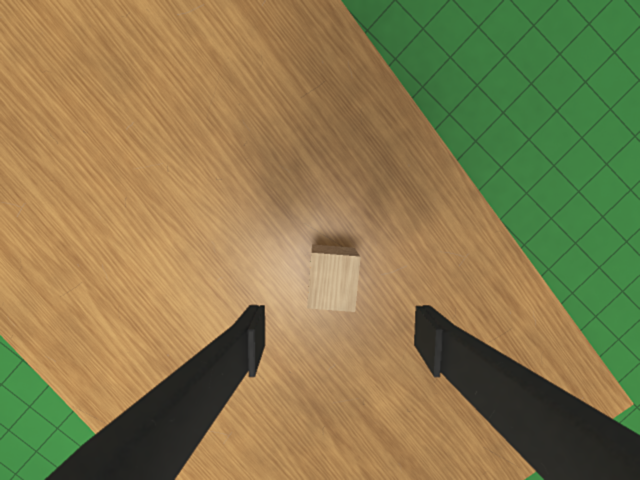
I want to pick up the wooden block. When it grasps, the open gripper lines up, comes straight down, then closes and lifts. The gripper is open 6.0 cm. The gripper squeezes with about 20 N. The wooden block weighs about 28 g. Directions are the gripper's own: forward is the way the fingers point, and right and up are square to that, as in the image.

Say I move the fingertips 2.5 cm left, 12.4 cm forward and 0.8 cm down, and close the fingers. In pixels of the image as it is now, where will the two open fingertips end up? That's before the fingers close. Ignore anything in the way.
(254, 274) and (335, 274)

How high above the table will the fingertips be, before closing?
1.1 cm

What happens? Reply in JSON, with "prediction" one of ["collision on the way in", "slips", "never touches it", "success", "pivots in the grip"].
{"prediction": "collision on the way in"}

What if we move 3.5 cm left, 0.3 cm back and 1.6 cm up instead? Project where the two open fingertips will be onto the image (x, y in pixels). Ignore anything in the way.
(172, 287) and (328, 288)

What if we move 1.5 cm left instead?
(228, 324) and (377, 325)
